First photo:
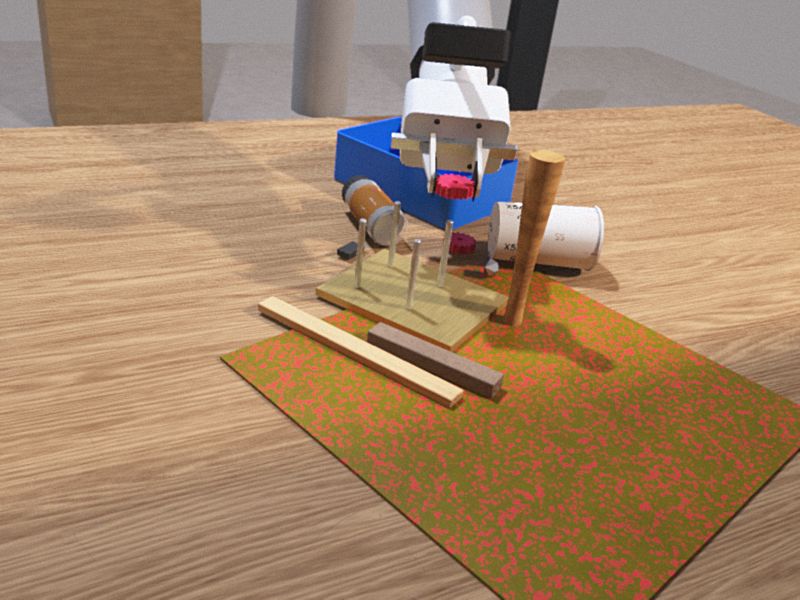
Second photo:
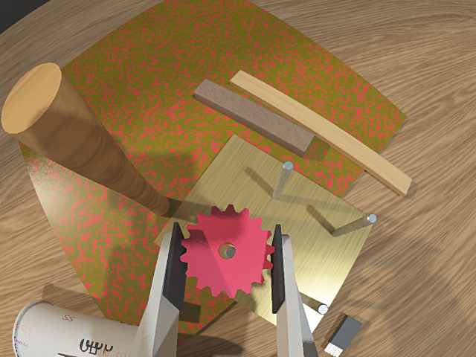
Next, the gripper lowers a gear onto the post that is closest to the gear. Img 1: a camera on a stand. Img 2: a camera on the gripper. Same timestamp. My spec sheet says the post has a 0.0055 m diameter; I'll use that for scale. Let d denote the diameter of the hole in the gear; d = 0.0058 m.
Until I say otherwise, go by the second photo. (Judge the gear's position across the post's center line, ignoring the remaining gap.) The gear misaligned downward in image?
Yes
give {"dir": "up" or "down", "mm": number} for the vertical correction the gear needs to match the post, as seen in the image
{"dir": "up", "mm": 1}
